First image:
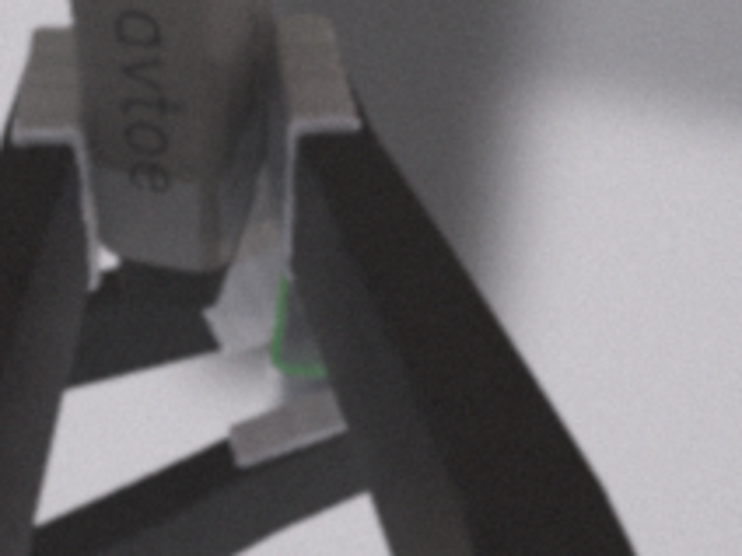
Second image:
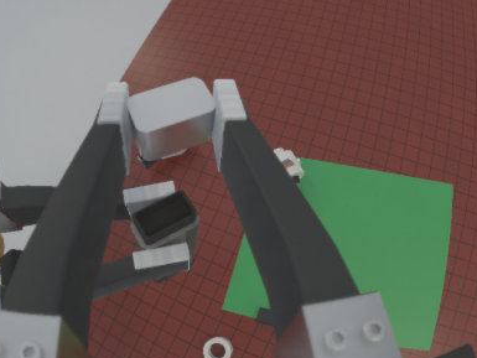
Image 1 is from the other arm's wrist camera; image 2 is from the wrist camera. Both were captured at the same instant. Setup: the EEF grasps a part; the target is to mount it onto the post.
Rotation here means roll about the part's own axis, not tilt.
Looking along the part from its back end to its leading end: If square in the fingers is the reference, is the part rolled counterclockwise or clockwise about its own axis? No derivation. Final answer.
counterclockwise
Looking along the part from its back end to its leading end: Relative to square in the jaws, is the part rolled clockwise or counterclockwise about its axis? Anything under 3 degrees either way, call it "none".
counterclockwise
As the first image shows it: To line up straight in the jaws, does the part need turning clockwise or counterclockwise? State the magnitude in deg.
counterclockwise, 20 degrees
